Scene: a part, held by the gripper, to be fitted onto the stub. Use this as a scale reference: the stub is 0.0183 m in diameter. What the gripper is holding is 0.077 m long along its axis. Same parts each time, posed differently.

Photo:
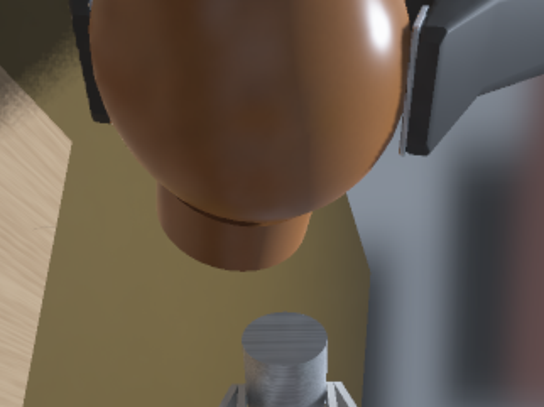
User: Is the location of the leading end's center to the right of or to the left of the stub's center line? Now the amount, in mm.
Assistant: Left, 8.5 mm
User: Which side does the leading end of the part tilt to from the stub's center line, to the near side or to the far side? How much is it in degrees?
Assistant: Far side, 19 degrees
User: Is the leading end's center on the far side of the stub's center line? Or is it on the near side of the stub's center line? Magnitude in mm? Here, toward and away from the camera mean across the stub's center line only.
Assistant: Far side, 2.7 mm
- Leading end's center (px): [233, 212]
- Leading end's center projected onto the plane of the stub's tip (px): [244, 331]

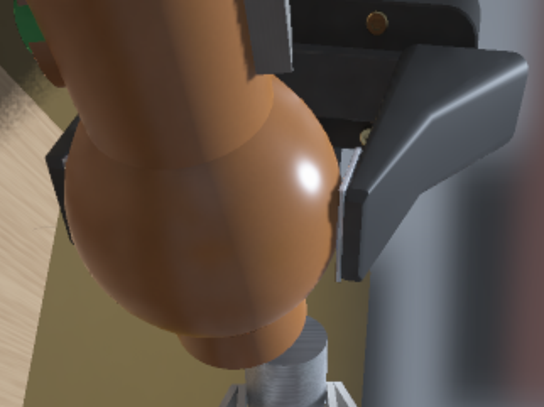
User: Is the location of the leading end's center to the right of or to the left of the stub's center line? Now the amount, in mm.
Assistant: Left, 8.8 mm
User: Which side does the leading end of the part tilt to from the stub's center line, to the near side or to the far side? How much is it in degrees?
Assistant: Far side, 16 degrees
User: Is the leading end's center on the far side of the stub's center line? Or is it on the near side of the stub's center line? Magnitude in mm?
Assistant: Far side, 1.1 mm
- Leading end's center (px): [240, 313]
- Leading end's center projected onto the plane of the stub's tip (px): [243, 336]

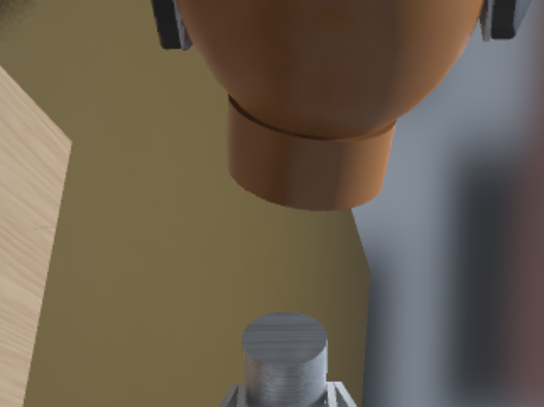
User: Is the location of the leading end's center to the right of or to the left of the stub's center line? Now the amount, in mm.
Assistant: Right, 4.6 mm
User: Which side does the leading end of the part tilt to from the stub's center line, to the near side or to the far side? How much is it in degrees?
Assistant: Far side, 2 degrees
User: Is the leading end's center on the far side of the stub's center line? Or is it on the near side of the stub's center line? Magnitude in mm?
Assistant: Far side, 1.5 mm
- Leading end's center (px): [305, 171]
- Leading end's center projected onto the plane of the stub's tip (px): [306, 333]

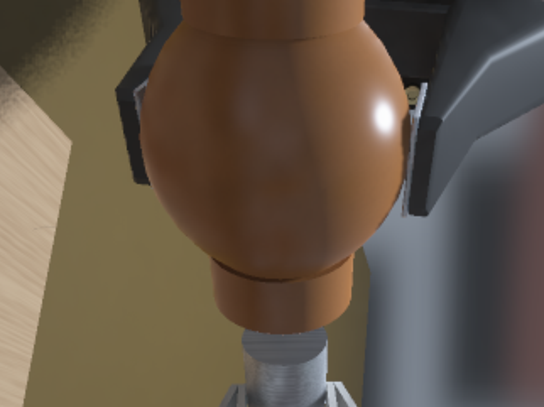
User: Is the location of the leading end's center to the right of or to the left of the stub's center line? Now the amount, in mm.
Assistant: 0.0 mm
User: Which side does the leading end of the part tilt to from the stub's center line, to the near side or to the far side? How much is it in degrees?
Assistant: 0 degrees
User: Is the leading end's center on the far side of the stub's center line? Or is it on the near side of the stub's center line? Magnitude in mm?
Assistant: 0.0 mm
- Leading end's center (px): [283, 292]
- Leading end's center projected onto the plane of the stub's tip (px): [284, 337]

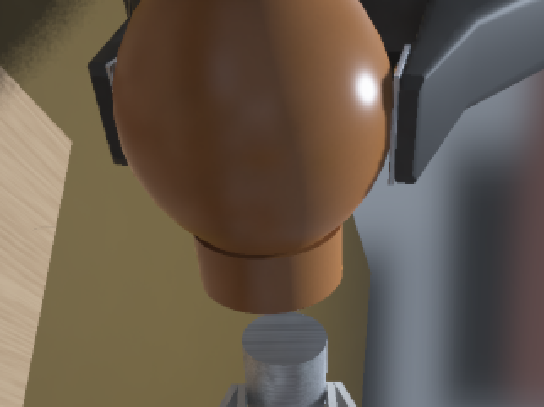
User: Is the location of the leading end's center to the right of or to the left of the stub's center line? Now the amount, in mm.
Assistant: Left, 2.0 mm
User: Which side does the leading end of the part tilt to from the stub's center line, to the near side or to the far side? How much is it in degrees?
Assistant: Near side, 1 degree
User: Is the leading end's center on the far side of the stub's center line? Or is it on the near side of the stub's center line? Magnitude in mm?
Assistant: Near side, 0.2 mm
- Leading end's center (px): [272, 273]
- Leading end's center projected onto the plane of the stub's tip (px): [275, 338]

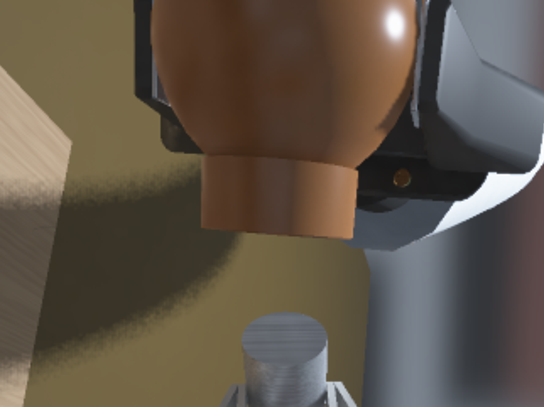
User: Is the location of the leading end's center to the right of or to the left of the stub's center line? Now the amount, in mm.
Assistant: Left, 0.7 mm
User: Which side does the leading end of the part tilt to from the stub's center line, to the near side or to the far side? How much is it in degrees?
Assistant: Near side, 28 degrees
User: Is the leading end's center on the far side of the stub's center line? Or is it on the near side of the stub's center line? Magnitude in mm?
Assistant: Near side, 2.1 mm
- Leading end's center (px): [277, 233]
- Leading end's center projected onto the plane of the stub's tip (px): [281, 344]

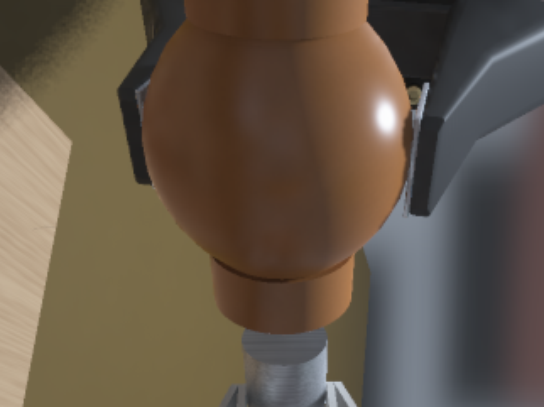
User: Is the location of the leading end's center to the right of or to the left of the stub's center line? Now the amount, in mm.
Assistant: 0.0 mm
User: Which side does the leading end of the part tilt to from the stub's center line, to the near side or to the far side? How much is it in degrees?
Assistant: 0 degrees
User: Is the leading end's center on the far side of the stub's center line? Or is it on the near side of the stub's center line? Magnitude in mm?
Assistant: 0.0 mm
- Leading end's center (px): [283, 293]
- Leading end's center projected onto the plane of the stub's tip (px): [284, 337]
